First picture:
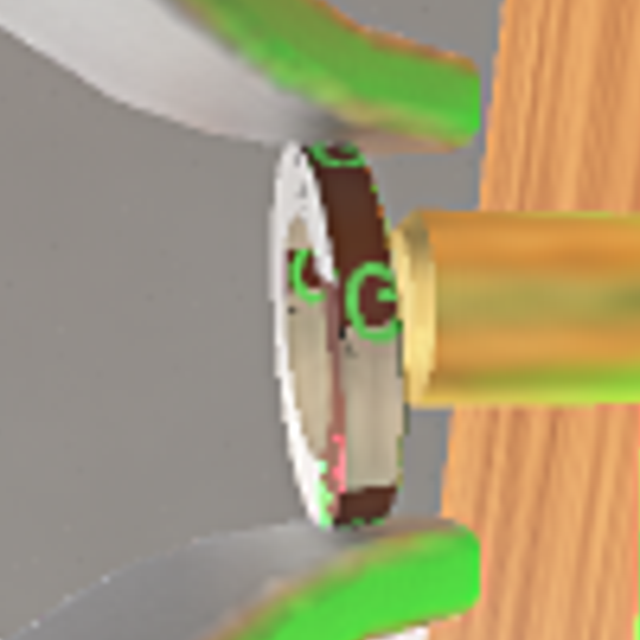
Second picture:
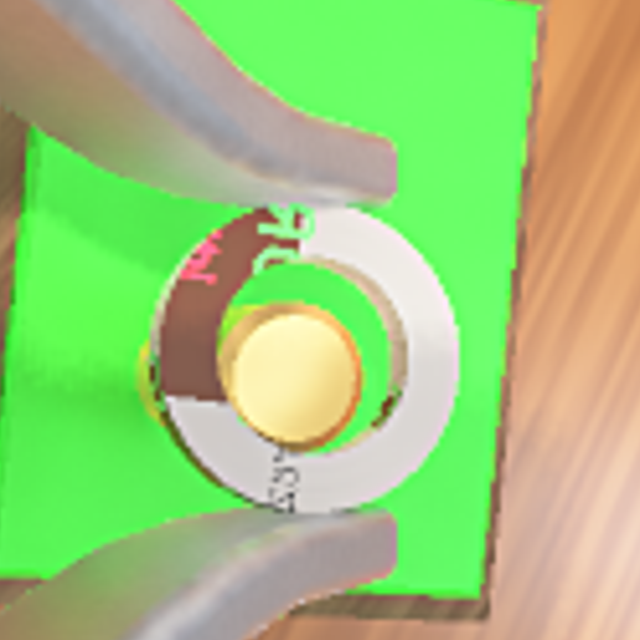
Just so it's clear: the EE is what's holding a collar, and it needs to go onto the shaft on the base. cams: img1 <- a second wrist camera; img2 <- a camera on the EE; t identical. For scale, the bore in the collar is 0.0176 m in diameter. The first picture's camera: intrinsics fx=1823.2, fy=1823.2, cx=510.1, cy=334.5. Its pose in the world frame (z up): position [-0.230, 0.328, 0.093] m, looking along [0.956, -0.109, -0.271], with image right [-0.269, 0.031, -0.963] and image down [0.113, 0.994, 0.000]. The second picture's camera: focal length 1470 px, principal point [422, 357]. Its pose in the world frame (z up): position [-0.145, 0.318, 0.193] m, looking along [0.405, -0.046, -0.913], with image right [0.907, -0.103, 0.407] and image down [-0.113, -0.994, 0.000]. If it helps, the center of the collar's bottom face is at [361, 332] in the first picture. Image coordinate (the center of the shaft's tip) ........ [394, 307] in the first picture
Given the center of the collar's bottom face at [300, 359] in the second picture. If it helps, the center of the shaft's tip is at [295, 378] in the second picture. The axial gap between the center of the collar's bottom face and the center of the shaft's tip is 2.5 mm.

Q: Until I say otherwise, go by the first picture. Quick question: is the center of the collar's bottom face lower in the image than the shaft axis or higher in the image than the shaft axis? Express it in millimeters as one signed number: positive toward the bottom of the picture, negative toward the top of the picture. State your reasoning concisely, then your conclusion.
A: Leading end at [361, 332], shaft at [394, 307]
Gap along the axis ≈ 2.5 mm
Pushed straight on, it lands at [395, 332]
Its miss has a component of 24.8 px toward the bottom of the picture
Scale that way ≈ 13.79 px/mm
Offset = 24.8 / 13.79 = 1.8 mm
Answer: 1.8

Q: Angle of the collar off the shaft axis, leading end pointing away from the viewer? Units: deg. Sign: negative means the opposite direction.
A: 0

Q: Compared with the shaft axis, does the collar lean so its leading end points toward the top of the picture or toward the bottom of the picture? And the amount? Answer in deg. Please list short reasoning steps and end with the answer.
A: Leading end at [361, 332]
10 mm back along its center line: [222, 344]
If it were straight, that would be at [222, 332]
The difference has a component of 11.8 px toward the bottom of the picture
At about 14.17 px/mm, that's 11.8 / 14.17 = 0.8 mm
Its tail end leans asin(0.8 / 10) = 5° that way, so its leading end points toward the top of the picture
Answer: 5° up

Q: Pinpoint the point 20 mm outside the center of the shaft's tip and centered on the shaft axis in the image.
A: [113, 306]

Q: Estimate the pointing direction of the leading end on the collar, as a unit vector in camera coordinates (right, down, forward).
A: [0.96, -0.08, 0.27]

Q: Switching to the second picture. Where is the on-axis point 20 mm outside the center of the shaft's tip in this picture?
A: [379, 381]

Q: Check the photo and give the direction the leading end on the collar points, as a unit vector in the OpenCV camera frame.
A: [-0.40, 0.08, 0.91]

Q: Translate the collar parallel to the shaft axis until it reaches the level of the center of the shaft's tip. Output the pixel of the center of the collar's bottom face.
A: [291, 359]
